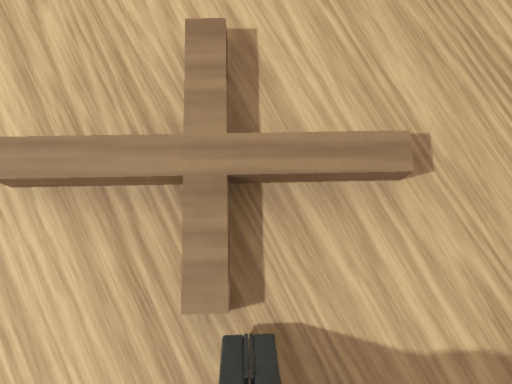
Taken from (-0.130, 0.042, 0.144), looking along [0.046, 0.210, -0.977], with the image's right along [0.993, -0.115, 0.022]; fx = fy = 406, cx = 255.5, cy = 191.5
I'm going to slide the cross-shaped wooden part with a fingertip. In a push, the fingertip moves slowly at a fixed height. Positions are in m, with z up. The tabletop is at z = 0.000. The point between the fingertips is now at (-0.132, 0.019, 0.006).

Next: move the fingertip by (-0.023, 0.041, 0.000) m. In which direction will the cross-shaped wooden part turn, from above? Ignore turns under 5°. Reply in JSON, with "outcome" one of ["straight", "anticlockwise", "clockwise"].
{"outcome": "clockwise"}
